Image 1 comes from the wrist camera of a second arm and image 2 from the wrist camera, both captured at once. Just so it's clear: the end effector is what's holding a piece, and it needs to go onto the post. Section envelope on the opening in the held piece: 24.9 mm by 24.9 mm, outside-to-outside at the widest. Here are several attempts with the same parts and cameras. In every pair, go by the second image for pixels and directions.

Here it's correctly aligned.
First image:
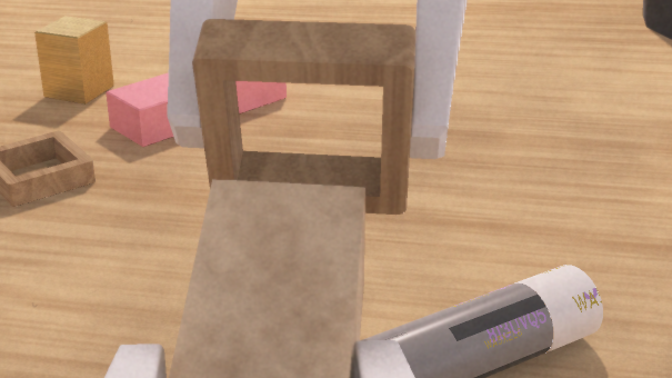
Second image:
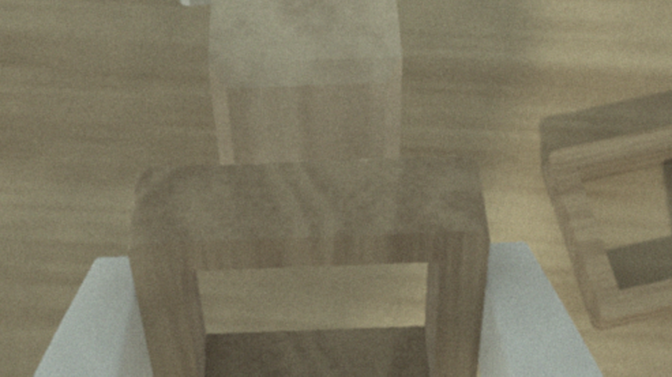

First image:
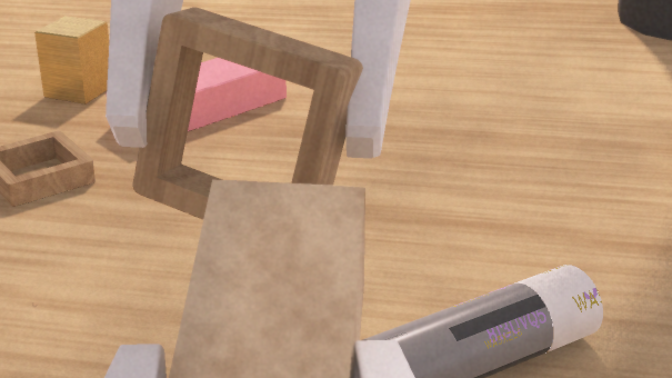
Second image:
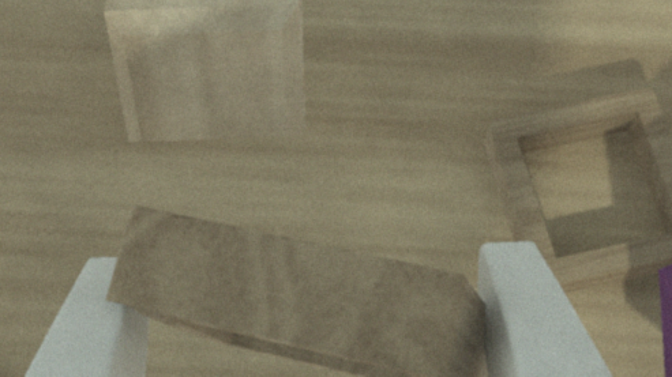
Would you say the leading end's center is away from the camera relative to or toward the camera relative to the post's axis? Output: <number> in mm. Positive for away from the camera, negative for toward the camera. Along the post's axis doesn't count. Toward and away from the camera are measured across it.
3.7
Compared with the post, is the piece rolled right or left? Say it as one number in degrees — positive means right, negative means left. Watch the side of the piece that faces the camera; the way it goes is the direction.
-8
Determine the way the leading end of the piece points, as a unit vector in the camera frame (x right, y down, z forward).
[0.23, -0.92, 0.30]

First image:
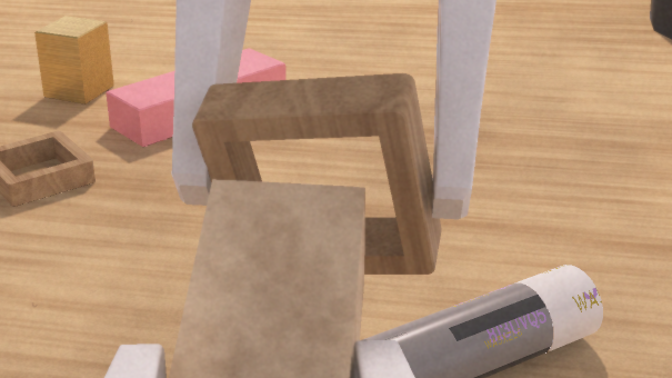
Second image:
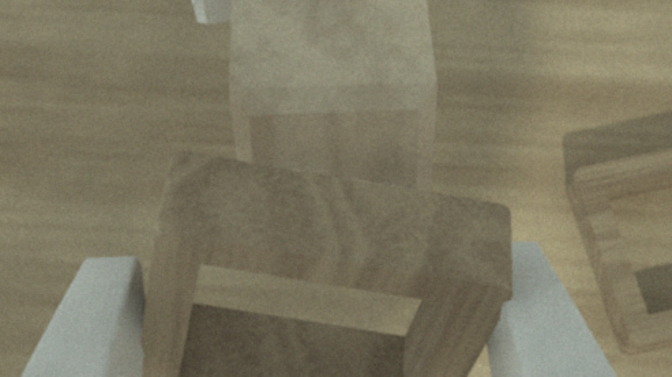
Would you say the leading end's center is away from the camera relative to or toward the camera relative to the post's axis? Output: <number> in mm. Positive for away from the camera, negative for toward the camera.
4.7
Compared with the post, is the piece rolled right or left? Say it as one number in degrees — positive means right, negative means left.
11
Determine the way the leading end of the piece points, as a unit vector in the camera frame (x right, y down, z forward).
[0.08, -0.74, 0.67]

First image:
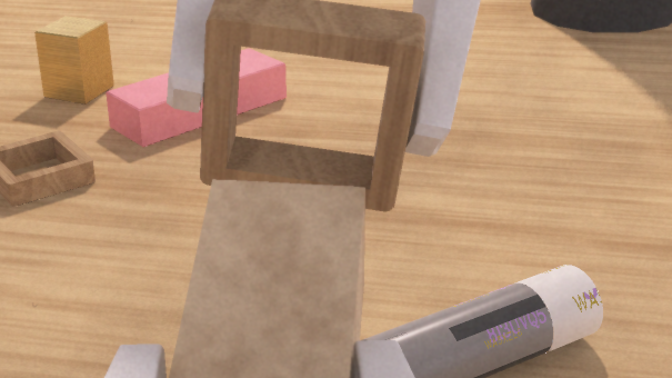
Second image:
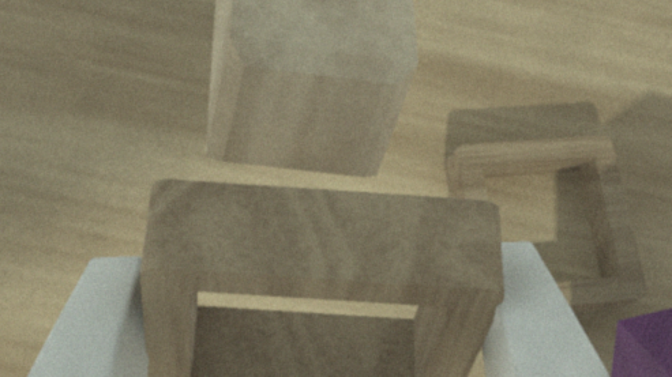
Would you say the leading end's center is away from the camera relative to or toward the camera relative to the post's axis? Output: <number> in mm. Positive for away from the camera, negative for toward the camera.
-1.8
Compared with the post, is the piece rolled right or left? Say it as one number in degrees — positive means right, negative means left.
-6
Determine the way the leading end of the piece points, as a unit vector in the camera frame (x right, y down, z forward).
[0.03, -0.80, 0.60]

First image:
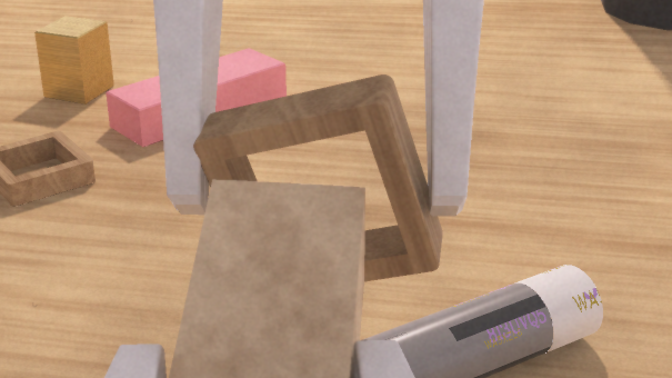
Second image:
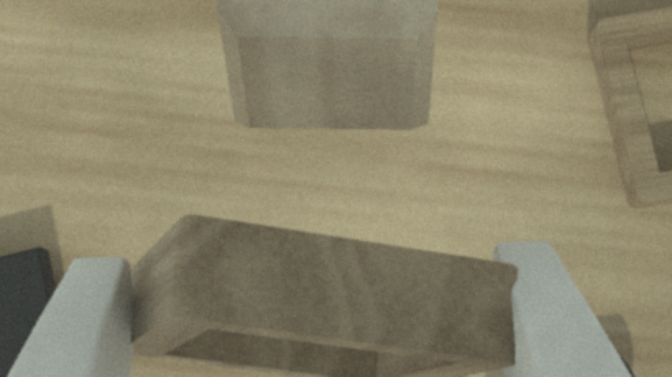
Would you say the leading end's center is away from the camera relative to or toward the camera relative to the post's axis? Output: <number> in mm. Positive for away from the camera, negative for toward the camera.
12.7
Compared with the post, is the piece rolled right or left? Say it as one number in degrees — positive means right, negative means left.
19
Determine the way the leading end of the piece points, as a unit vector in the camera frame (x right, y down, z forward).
[0.09, -0.92, 0.37]
